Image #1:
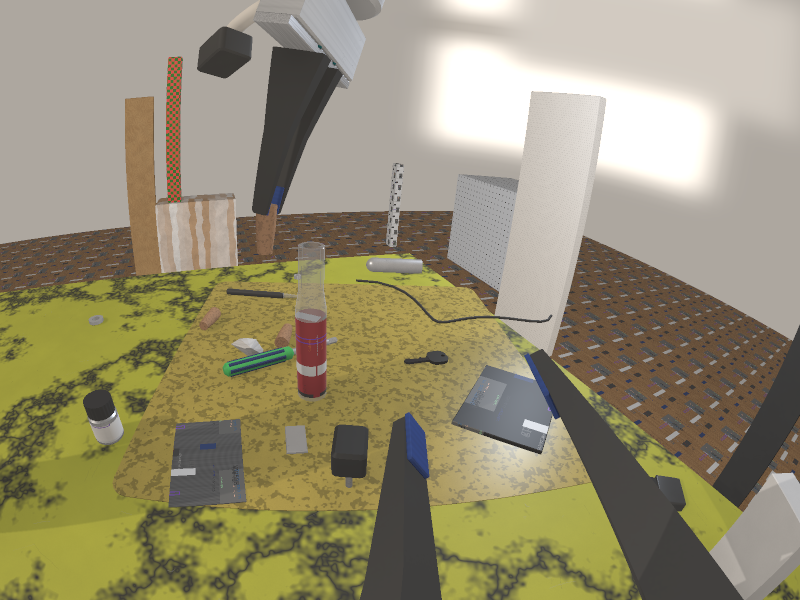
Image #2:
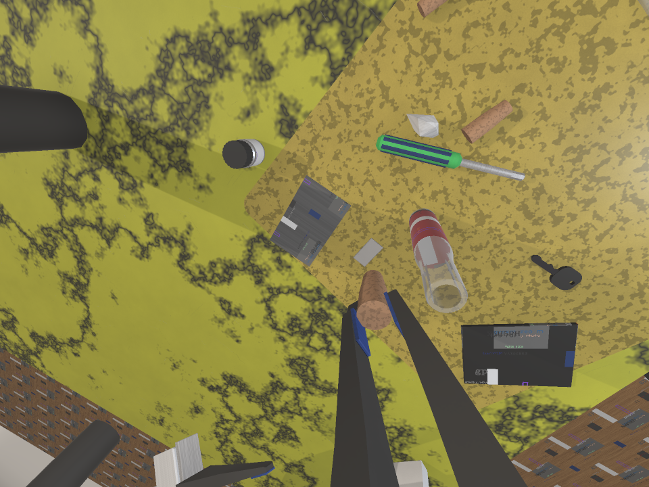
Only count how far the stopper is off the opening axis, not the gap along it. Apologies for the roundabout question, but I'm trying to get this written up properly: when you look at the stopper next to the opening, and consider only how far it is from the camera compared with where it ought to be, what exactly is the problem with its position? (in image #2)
It's too close to the camera
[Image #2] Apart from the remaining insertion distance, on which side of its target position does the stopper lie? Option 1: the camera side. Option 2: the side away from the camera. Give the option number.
1
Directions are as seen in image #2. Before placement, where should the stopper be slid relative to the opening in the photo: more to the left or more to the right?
It should be slid more to the right.
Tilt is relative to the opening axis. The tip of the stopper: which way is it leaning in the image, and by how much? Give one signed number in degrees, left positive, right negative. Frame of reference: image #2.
4.9°
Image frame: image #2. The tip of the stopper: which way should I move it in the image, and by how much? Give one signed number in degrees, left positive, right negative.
-4.9°
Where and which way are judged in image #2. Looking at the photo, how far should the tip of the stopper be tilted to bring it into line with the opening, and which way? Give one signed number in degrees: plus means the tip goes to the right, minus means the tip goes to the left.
4.9°
